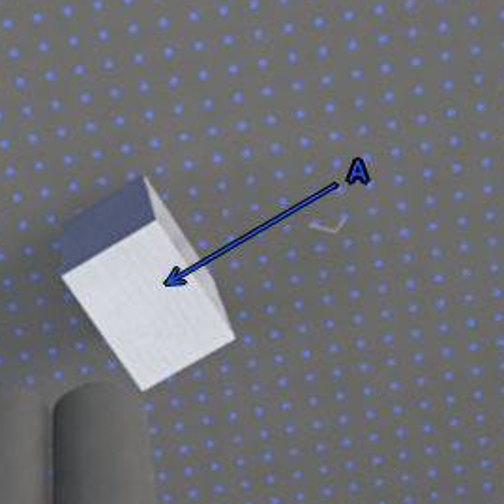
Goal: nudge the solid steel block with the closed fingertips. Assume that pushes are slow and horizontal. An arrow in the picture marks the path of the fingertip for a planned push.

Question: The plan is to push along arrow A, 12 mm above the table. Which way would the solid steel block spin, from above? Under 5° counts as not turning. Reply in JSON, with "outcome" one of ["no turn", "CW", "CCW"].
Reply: {"outcome": "CW"}
